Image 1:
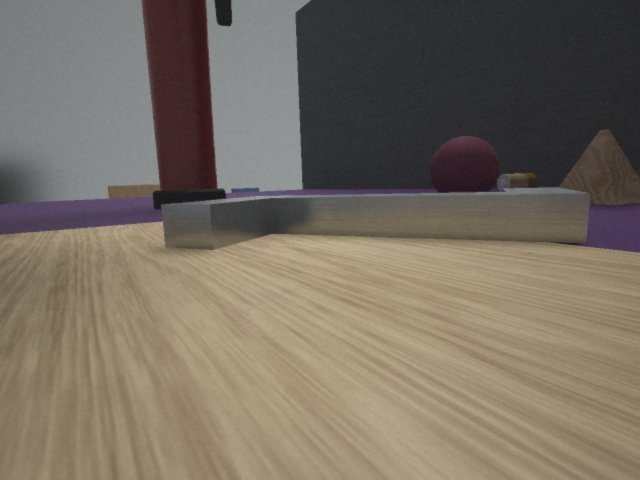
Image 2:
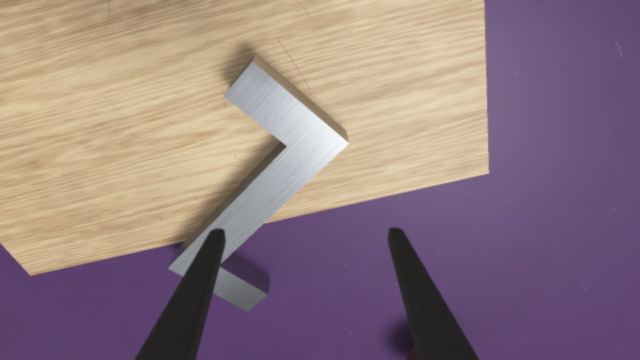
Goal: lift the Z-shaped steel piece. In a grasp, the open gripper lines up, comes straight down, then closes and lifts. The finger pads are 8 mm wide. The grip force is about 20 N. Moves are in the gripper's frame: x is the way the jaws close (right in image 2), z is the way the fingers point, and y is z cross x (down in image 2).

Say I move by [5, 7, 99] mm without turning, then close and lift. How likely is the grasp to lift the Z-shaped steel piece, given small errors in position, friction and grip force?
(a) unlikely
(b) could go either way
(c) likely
a

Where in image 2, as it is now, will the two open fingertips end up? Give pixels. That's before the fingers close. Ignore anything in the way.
[265, 132] and [365, 132]

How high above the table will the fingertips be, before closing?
12 mm

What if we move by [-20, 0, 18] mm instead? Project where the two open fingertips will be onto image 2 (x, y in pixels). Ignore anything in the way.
[180, 206] and [329, 205]

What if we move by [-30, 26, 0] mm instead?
[155, 287] and [305, 285]
